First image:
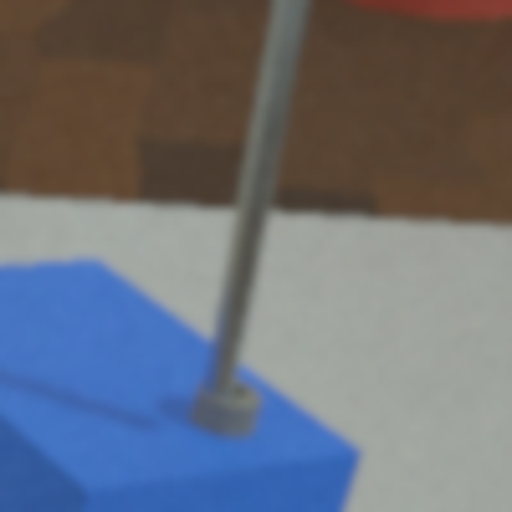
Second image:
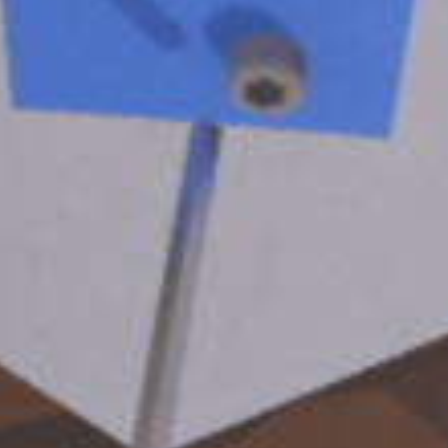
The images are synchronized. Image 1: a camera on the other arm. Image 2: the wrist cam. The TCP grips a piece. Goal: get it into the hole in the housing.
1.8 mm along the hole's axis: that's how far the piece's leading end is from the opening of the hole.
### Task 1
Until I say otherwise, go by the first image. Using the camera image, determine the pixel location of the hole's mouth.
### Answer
(230, 389)

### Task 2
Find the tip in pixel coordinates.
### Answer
(218, 392)

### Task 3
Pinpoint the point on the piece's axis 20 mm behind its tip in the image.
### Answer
(255, 198)

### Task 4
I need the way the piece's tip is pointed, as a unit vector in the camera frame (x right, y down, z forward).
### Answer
[-0.11, 0.82, 0.56]

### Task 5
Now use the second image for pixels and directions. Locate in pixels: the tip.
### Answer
(207, 130)

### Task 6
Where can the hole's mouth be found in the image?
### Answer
(265, 93)

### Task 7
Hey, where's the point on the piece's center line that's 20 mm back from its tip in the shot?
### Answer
(173, 317)

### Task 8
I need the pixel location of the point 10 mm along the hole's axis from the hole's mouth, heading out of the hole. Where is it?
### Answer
(257, 184)

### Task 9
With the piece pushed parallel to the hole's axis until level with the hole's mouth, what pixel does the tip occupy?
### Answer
(208, 115)

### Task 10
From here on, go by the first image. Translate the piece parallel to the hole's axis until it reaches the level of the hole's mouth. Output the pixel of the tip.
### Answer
(214, 408)

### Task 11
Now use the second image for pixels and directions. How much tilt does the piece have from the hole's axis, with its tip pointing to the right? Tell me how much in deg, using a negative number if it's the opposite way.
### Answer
3.1

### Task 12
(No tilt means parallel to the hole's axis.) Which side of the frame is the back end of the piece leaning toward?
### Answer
Left

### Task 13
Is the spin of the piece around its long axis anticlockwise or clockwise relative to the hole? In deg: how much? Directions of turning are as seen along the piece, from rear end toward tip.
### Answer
Unclear from this view: probably between 30.0 degrees clockwise and 8.0 degrees anticlockwise. A closer look or another angle would help.

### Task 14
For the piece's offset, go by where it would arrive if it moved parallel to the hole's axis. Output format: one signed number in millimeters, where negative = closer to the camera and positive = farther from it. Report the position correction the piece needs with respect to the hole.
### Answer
-3

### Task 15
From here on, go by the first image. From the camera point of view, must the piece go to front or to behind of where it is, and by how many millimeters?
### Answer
To behind, 6 mm

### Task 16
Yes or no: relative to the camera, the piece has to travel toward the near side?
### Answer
No
